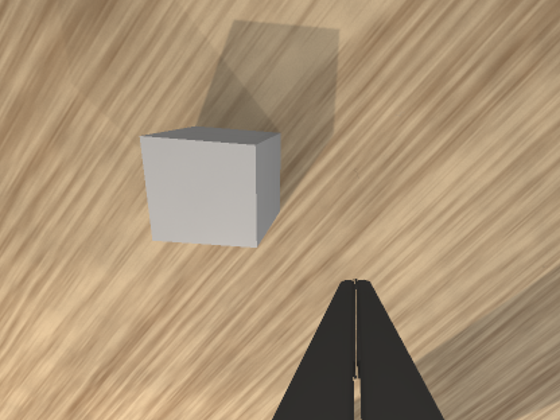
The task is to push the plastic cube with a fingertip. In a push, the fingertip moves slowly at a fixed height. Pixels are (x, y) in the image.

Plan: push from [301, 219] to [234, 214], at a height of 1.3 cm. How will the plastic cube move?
It slides, and turns clockwise by about 45° (seen from above).
